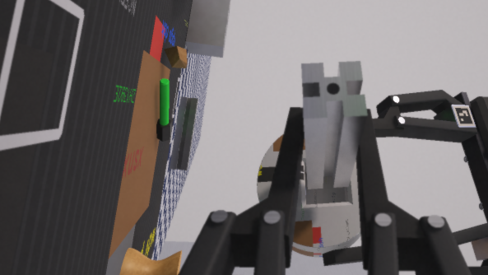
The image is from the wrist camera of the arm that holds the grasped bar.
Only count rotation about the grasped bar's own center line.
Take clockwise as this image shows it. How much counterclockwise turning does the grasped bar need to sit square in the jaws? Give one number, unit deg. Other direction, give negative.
-5
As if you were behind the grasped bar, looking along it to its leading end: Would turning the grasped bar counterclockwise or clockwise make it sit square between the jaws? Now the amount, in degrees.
clockwise, 5°
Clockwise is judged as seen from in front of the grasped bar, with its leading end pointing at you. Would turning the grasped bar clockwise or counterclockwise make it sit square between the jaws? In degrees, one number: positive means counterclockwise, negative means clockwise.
5
